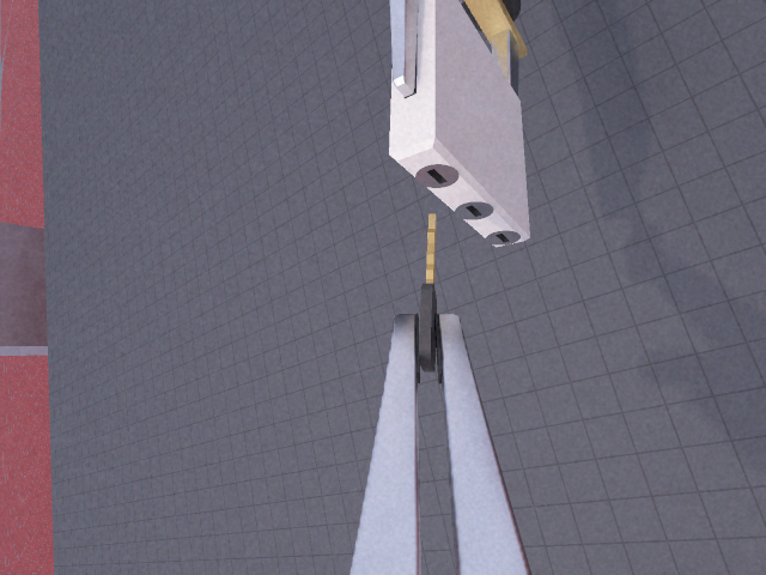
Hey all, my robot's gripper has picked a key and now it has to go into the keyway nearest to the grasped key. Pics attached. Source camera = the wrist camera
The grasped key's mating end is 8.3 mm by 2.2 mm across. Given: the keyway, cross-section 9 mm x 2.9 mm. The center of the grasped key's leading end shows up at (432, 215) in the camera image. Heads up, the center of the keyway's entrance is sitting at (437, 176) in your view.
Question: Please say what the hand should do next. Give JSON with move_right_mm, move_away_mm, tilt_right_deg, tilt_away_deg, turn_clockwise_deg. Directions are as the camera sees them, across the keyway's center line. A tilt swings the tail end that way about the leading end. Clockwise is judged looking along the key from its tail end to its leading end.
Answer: {"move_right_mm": 1.5, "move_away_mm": -1.1, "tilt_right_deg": 2, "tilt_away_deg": -1, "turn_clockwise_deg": -26}
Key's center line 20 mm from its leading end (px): (430, 274)
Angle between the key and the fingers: 36 deg
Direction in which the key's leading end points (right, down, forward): [0.06, -0.95, 0.31]
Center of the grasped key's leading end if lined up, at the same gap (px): (437, 213)
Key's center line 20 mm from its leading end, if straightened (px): (432, 273)
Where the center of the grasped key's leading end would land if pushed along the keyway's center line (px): (432, 178)
